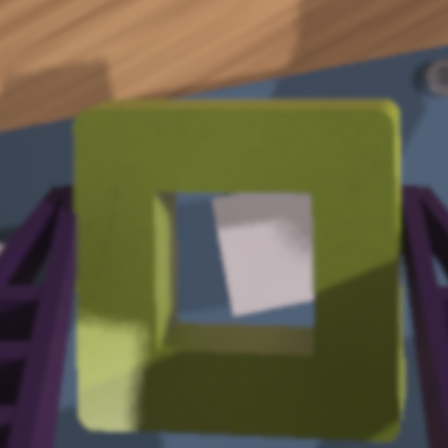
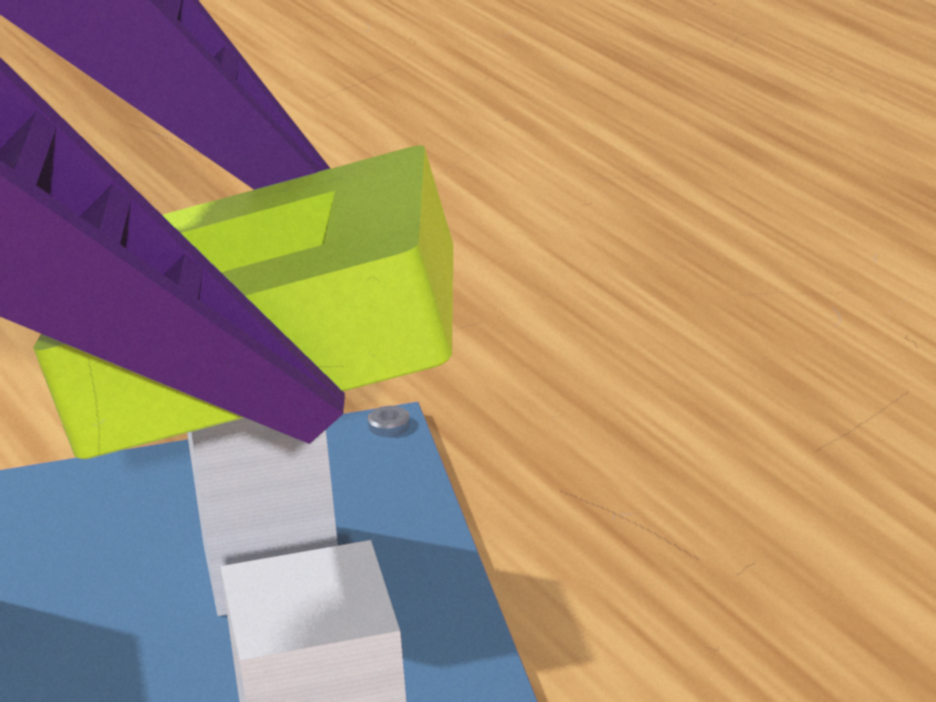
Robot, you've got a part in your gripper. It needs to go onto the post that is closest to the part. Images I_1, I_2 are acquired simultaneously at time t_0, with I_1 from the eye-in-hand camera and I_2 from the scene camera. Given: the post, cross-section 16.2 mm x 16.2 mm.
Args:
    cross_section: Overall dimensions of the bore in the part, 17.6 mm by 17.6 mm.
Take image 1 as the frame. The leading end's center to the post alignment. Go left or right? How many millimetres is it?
right, 4.4 mm
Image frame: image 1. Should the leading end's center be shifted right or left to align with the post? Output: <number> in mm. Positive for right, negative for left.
+4.4
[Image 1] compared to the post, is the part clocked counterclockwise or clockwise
clockwise
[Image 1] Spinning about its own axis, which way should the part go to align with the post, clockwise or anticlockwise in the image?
It should go anticlockwise.
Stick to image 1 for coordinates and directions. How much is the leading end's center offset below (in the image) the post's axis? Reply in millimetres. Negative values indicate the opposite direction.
+0.6
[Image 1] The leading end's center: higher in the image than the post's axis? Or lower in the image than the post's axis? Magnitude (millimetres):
lower, 0.6 mm
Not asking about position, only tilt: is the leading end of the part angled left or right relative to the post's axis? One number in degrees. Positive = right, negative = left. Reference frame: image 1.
+10
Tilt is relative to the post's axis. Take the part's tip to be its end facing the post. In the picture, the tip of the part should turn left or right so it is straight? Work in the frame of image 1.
left
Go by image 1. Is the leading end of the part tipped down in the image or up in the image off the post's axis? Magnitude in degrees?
up, 12 degrees
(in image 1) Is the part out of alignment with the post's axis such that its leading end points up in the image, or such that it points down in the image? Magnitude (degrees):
up, 12 degrees
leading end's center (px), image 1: (249, 250)
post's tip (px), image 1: (279, 245)
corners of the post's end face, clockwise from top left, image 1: (211, 198), (324, 176), (348, 292), (233, 315)
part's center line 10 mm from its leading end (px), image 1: (235, 270)
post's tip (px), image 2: (307, 597)
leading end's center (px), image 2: (277, 344)
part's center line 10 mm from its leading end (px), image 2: (246, 251)
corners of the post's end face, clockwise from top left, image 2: (220, 566), (370, 540), (399, 630), (239, 660)
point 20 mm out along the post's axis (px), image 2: (289, 435)
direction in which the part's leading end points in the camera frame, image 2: [0.27, 0.90, 0.34]
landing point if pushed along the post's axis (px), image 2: (303, 572)
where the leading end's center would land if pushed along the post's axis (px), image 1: (248, 249)
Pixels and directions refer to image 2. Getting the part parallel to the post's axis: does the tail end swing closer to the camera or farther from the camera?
closer
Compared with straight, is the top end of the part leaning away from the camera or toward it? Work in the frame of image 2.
Away
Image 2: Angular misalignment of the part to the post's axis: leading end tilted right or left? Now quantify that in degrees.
right, 11 degrees
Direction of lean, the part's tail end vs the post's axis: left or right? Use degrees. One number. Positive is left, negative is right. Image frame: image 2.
+11
